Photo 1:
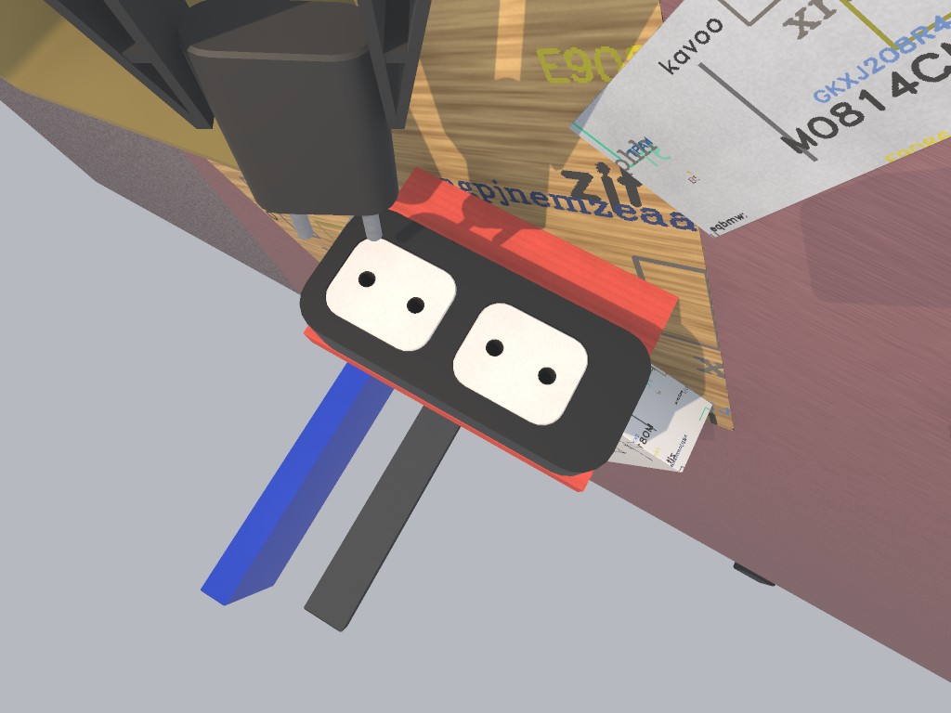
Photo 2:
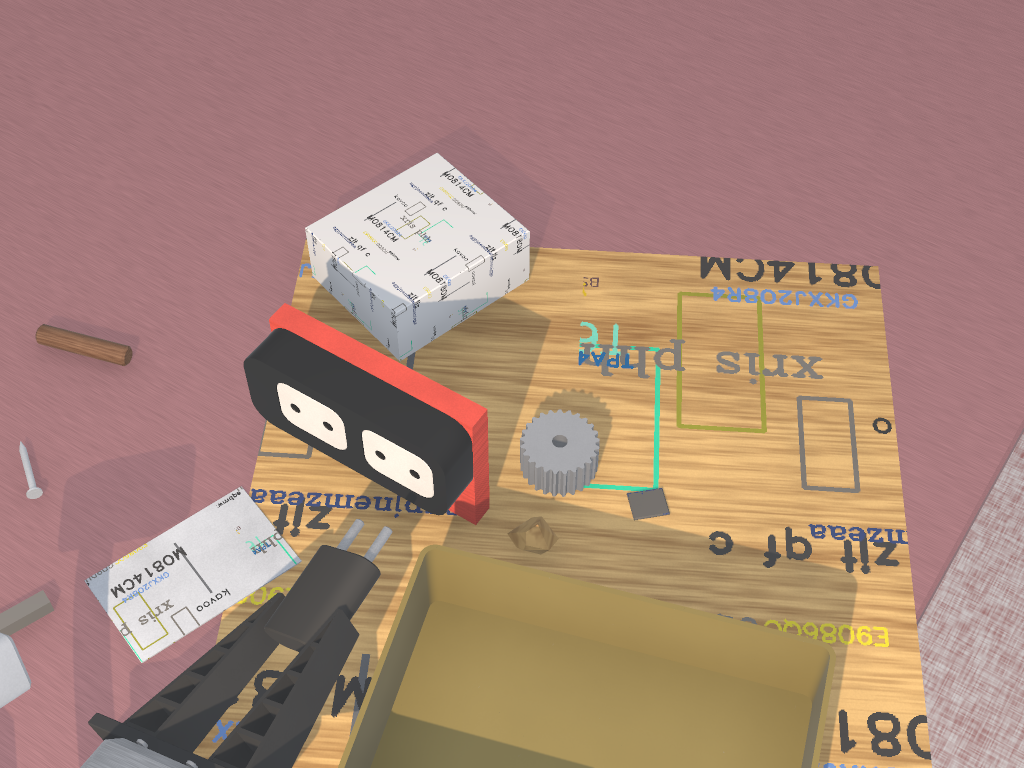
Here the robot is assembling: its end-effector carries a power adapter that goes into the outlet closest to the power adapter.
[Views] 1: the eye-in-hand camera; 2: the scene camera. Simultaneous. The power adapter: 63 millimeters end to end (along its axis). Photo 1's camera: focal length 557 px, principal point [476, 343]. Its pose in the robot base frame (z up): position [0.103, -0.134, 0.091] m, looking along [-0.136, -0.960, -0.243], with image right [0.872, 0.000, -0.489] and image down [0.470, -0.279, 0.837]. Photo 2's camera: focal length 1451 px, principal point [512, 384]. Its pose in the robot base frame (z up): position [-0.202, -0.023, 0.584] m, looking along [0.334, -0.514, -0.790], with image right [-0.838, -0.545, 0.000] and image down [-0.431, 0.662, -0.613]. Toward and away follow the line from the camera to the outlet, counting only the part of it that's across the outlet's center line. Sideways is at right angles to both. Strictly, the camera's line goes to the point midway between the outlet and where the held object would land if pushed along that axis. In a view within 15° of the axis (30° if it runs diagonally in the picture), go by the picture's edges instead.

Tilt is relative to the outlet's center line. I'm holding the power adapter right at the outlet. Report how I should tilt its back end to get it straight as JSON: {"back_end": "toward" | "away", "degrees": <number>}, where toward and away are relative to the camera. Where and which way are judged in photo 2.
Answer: {"back_end": "toward", "degrees": 7}
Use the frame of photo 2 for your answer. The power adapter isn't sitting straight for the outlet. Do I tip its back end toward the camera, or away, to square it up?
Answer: Toward
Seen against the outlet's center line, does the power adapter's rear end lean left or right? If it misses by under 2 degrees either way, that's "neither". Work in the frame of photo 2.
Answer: Right
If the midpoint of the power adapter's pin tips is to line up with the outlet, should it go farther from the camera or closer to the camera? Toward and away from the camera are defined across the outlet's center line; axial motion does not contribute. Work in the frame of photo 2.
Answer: Farther
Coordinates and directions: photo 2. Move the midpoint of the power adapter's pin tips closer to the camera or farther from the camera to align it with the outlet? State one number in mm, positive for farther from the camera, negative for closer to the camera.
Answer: 5.1
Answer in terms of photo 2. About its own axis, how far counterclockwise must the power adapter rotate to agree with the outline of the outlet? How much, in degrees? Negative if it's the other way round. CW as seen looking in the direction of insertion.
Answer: -29
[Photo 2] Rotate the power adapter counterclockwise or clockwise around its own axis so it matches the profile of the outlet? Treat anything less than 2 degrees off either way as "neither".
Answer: Clockwise
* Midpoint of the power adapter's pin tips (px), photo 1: [340, 235]
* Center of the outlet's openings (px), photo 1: [391, 292]
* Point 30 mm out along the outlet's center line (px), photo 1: [375, 252]
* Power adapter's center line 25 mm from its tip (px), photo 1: [321, 173]
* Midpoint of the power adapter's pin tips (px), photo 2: [374, 524]
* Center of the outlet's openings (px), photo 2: [397, 464]
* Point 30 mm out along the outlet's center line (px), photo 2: [357, 511]
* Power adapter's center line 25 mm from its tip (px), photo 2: [342, 571]
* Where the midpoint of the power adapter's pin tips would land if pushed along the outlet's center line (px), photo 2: [416, 474]
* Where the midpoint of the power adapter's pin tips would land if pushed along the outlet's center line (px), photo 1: [362, 279]
